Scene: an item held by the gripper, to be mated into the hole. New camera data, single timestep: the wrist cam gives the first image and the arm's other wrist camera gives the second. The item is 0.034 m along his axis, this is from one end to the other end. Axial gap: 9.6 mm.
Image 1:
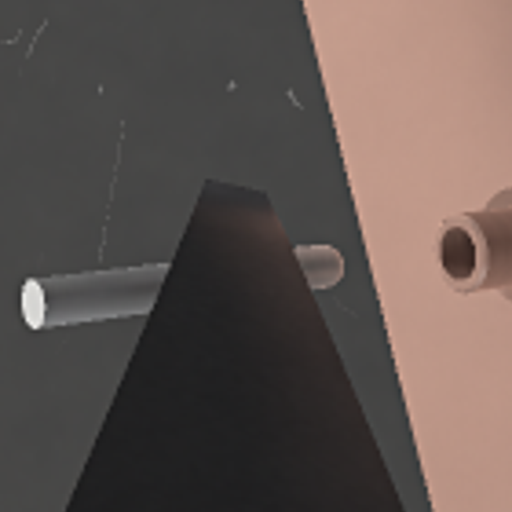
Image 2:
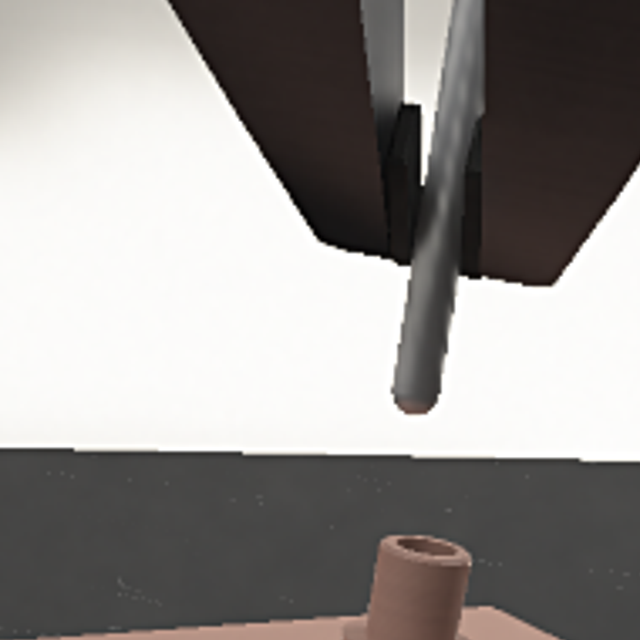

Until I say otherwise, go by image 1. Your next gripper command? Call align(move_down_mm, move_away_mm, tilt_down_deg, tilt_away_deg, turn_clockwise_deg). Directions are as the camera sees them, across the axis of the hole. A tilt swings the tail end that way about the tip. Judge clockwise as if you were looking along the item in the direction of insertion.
align(0.5, -6.9, 0, 0, 0)
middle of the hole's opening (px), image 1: (457,253)
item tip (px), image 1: (339,264)
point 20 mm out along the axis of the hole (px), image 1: (296,275)
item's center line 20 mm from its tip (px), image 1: (167,286)
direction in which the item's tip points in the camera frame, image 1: [0.80, 0.01, 0.60]
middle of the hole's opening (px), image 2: (426,546)
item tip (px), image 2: (411,415)
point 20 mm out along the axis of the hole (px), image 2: (469,303)
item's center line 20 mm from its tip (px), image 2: (452,168)
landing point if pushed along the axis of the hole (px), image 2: (393,524)
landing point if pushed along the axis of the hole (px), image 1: (412,254)

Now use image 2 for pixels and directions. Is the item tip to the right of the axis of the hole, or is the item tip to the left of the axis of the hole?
left

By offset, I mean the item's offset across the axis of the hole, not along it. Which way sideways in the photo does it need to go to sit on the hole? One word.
right
